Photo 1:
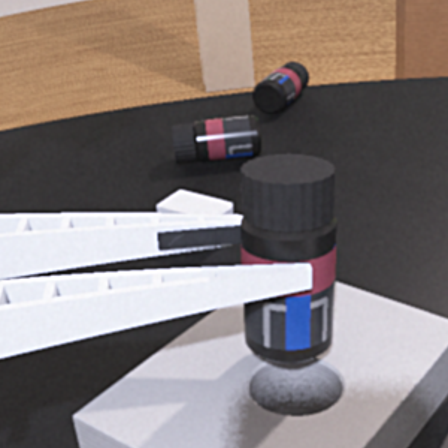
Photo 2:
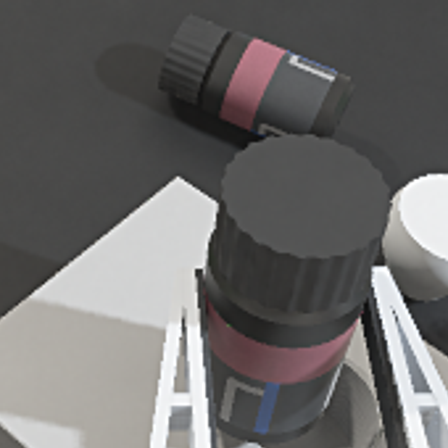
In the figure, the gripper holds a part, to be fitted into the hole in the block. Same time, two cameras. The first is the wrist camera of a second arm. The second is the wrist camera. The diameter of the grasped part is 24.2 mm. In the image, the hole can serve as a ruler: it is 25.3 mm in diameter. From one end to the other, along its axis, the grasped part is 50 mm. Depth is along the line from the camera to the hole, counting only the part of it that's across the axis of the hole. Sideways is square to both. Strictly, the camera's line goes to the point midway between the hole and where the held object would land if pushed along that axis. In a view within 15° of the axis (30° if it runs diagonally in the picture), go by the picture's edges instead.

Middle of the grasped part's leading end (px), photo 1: [288, 343]
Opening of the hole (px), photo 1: [295, 384]
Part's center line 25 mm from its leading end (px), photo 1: [288, 261]
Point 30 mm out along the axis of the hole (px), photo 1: [297, 287]
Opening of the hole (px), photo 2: [310, 405]
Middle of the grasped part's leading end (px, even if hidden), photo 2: [258, 388]
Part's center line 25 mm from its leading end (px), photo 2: [278, 304]
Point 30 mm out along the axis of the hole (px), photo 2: [349, 308]
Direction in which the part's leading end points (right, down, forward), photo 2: [0.00, 0.63, 0.78]
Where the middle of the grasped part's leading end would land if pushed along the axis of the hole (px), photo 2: [252, 405]
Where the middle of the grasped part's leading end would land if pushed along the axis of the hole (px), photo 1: [288, 361]
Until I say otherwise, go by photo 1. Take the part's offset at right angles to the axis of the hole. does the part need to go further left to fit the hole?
no
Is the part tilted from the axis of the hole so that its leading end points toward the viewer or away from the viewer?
Toward
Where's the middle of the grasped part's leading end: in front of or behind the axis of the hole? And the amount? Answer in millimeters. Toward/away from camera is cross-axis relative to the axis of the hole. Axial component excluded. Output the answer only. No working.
Behind, 10.3 mm
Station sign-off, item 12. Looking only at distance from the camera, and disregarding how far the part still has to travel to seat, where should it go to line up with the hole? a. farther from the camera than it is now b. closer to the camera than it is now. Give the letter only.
b
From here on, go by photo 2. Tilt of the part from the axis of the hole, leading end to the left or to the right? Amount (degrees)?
Right, 2°
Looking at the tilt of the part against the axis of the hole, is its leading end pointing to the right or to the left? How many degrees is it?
Right, 2°
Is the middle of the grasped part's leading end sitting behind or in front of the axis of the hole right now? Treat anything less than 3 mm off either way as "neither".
In front
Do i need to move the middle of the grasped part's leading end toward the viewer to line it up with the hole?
No
